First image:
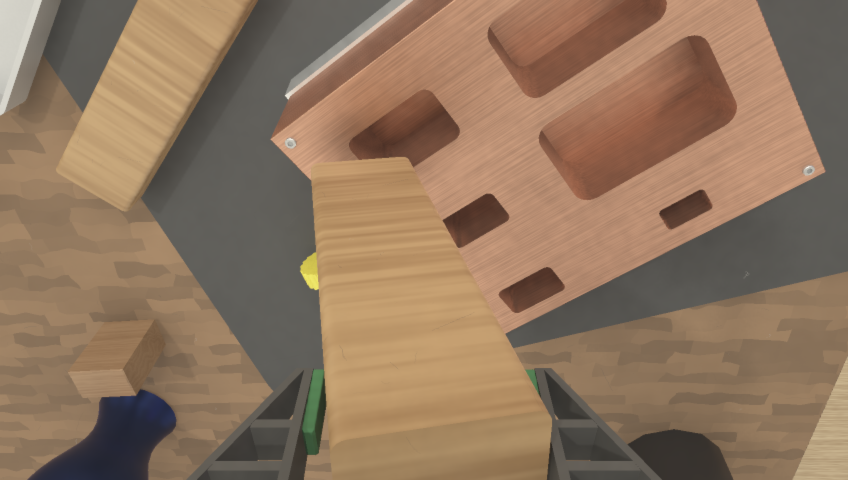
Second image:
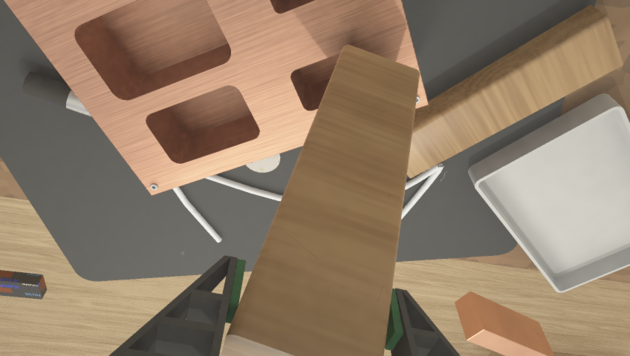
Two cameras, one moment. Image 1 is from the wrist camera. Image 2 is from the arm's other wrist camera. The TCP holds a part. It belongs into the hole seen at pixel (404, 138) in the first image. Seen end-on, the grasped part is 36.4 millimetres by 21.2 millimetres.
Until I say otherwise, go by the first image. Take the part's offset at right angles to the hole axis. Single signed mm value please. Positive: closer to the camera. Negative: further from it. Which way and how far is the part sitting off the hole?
-14.6
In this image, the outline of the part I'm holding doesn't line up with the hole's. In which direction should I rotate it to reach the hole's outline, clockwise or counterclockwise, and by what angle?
Counterclockwise, 37°.
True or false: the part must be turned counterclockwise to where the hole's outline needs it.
True
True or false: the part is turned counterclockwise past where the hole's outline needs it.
False
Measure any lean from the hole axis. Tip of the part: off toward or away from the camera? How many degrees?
Away, 12°
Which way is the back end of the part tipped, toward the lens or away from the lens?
Toward the lens
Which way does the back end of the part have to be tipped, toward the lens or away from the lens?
Away from the lens
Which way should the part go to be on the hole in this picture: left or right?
right
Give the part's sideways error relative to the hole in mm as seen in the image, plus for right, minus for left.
-13.4 mm
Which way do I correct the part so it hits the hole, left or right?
right
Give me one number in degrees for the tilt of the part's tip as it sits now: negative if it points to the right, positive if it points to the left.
+9°
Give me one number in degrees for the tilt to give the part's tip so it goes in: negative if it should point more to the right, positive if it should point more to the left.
-9°
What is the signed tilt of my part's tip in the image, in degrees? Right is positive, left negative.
-9°
